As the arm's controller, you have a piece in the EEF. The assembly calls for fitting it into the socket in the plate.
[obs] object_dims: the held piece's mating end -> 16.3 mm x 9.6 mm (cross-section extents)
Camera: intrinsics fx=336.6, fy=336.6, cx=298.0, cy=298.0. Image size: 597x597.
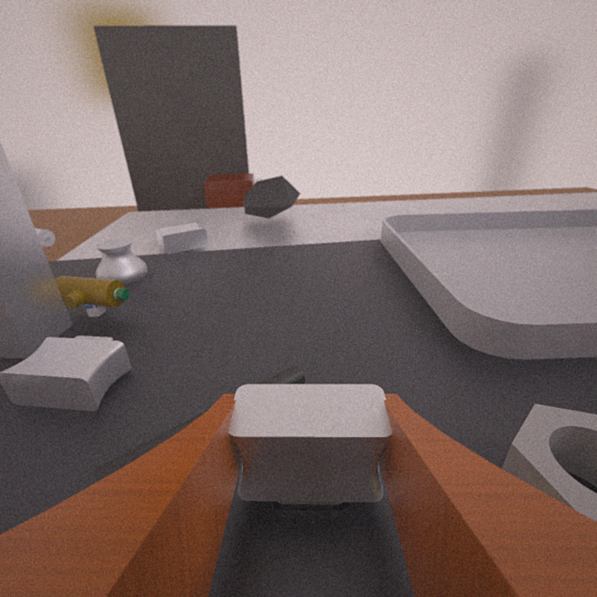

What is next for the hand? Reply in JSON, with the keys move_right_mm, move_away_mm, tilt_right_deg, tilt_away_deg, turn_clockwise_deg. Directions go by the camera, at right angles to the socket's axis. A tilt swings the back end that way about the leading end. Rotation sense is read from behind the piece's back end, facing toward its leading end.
{"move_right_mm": 0.0, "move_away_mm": 0.0, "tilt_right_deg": 0, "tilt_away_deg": 0, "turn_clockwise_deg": 0}
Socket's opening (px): (310, 486)
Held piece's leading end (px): (310, 486)
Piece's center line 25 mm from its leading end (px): (309, 414)
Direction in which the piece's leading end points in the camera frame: [0.02, 0.88, 0.47]
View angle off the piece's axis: 33°
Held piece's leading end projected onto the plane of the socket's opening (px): (310, 486)
